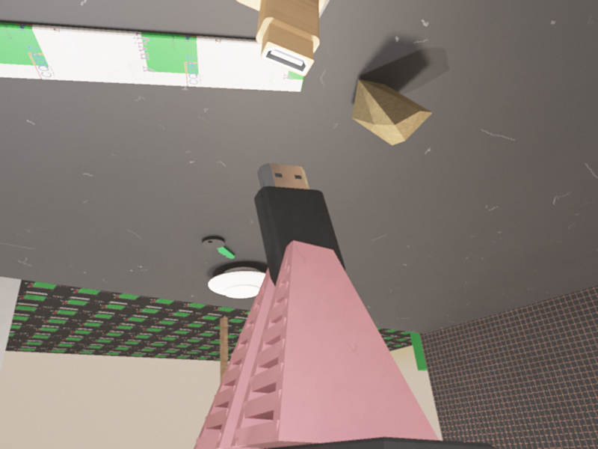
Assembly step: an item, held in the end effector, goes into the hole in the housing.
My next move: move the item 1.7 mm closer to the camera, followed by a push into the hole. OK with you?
No. Swing the item's back end 14° left, pivoting on its tip. Then make that move, and guide it straight in.
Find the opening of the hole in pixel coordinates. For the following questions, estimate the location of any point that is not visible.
(287, 59)
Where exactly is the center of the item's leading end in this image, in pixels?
(282, 168)
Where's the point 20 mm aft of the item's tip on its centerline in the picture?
(297, 228)
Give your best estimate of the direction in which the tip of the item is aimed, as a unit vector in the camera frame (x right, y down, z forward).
[-0.22, -0.85, 0.47]
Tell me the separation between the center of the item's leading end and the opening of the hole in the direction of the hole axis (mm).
44.9 mm
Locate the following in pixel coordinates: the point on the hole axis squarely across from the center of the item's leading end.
(281, 165)
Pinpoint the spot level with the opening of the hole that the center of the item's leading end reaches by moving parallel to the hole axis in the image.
(287, 63)
